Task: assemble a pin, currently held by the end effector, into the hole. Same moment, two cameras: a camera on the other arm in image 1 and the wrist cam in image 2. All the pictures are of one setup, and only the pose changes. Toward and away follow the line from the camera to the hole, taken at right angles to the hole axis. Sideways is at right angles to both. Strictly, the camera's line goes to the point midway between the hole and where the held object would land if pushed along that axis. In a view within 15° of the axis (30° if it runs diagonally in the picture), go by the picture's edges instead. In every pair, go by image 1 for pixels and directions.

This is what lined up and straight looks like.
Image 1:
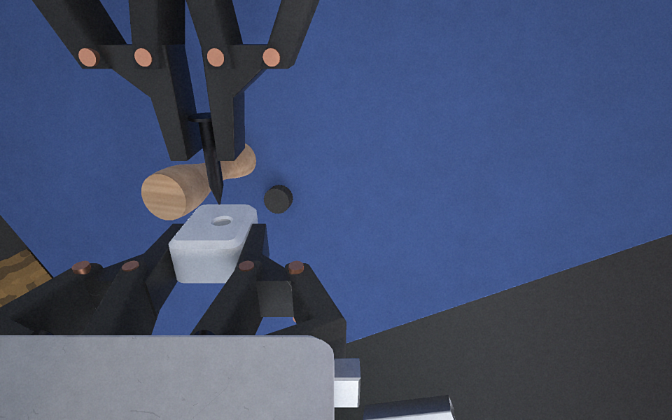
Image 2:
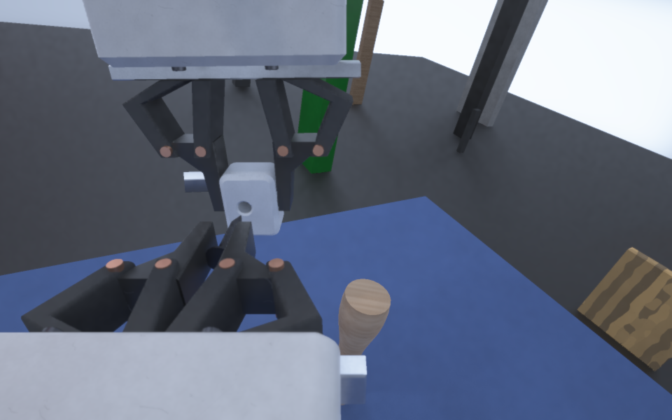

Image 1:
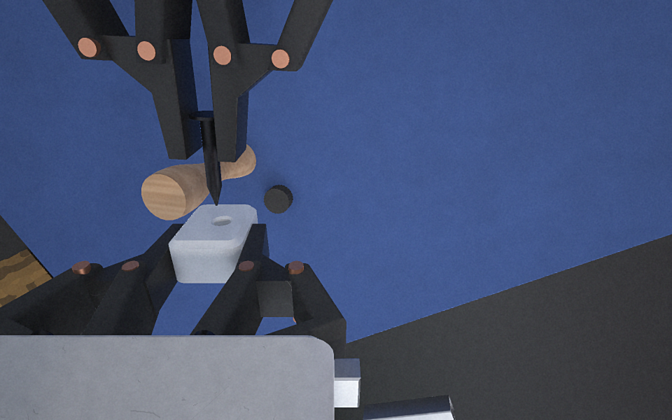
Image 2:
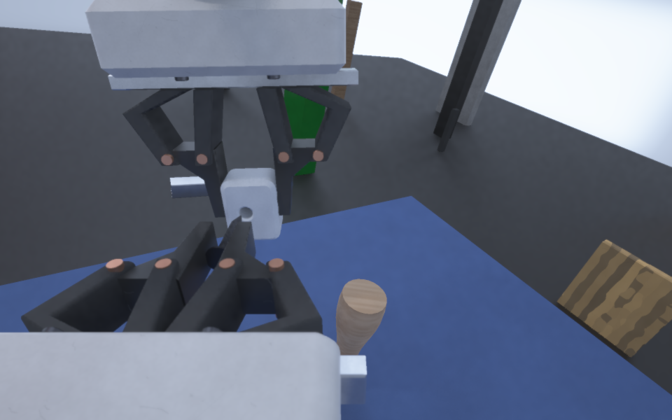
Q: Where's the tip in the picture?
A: (216,205)

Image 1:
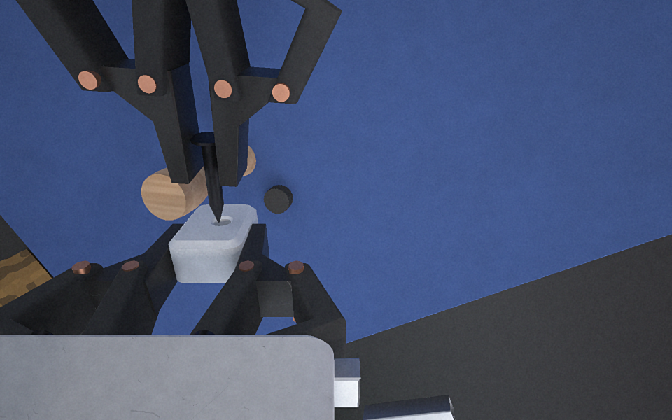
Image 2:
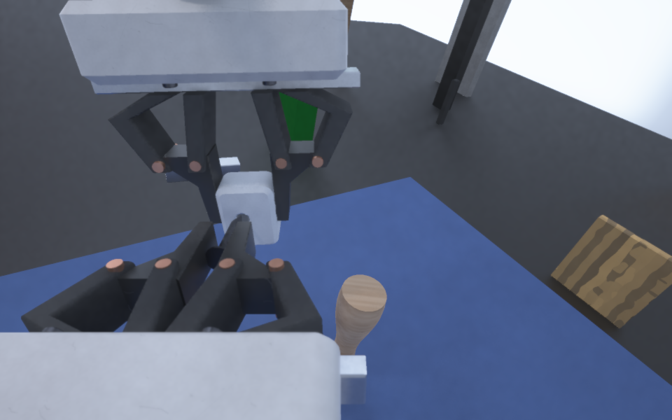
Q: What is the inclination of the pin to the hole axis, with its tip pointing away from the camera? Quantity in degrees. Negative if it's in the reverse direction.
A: 5.4
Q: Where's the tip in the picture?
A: (218,221)
